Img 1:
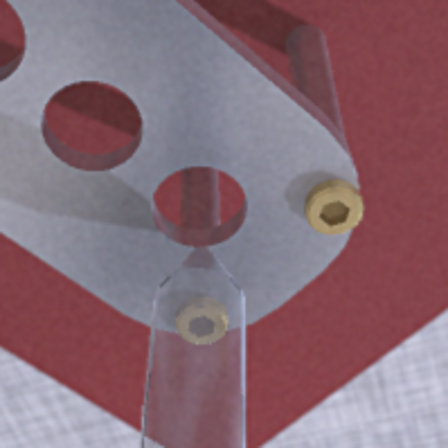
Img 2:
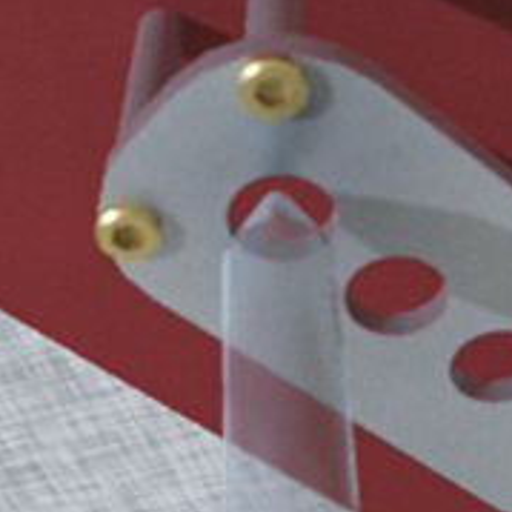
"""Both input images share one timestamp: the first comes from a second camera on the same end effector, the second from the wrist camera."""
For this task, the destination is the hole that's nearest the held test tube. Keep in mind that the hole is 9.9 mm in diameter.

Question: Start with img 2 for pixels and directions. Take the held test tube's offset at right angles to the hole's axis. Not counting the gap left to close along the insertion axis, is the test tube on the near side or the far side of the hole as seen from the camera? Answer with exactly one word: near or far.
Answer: near

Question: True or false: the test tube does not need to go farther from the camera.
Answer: False

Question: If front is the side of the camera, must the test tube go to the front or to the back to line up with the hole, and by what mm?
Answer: To the back, 4.0 mm.

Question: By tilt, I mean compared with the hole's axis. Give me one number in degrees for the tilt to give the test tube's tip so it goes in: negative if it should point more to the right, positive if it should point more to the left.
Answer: -2°

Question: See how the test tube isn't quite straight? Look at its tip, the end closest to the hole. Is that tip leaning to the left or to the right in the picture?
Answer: Left
